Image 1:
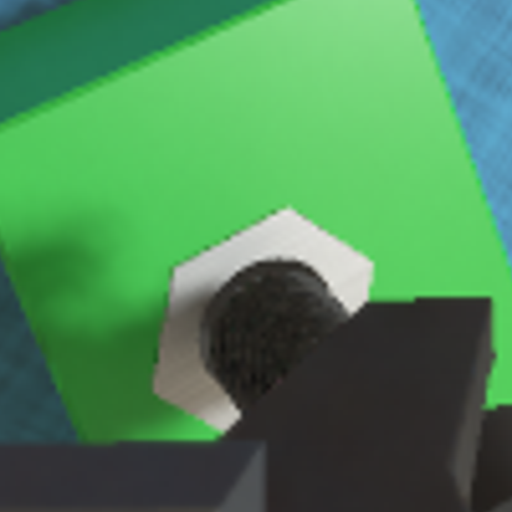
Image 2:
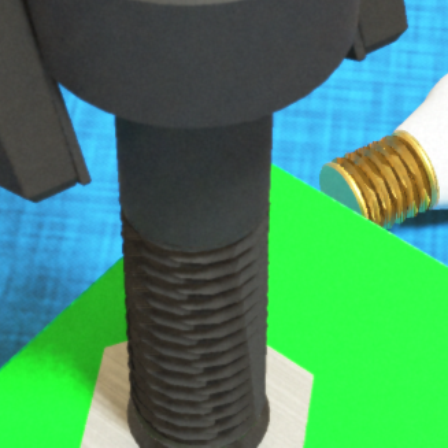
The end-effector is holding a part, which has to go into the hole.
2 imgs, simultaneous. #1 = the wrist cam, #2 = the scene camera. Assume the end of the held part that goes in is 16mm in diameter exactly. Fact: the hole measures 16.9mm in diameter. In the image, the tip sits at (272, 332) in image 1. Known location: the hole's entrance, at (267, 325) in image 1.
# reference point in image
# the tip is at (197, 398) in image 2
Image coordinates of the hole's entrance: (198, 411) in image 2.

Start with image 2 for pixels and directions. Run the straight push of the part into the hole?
Yes. It's lined up and straight, so guide it straight in.
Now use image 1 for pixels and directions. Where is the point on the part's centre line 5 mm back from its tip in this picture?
(284, 346)
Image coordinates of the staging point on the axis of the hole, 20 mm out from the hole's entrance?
(315, 385)
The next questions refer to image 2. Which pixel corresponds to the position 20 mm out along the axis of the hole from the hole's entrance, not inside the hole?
(197, 307)
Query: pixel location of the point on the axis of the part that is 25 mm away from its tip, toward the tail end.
(195, 263)
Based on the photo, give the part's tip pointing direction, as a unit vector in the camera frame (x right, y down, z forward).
[0.02, 0.69, 0.72]
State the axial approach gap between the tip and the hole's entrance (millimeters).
2.5
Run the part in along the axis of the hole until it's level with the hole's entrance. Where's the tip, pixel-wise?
(198, 411)
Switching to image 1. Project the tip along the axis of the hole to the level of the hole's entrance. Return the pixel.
(266, 325)
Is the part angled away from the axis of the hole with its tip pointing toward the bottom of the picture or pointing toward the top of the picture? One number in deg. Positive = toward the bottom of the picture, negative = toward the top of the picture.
0
